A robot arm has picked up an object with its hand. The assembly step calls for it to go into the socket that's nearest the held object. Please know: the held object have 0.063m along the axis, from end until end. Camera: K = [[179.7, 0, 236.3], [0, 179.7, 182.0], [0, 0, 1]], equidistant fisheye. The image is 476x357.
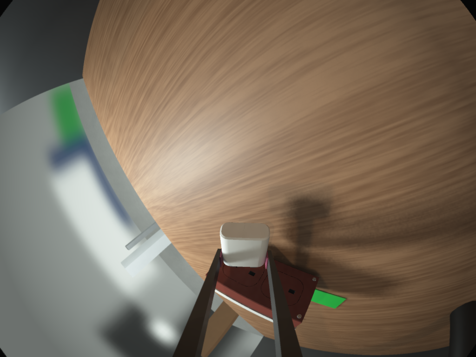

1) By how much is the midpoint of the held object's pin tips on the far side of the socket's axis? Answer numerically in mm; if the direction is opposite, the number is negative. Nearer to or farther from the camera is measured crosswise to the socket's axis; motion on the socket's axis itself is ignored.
0.1
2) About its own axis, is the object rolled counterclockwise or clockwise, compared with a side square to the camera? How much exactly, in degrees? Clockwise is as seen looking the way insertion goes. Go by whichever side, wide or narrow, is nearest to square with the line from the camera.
0°
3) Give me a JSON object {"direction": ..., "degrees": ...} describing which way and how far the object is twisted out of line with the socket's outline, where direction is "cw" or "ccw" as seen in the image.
{"direction": "ccw", "degrees": 29}
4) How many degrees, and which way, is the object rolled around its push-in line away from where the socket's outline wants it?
29° counterclockwise.
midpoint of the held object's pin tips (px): (243, 266)
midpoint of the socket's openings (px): (243, 269)
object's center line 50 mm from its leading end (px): (244, 239)
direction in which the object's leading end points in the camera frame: [0.01, 0.83, 0.56]
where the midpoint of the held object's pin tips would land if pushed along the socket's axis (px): (243, 269)
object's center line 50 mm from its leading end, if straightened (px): (244, 239)
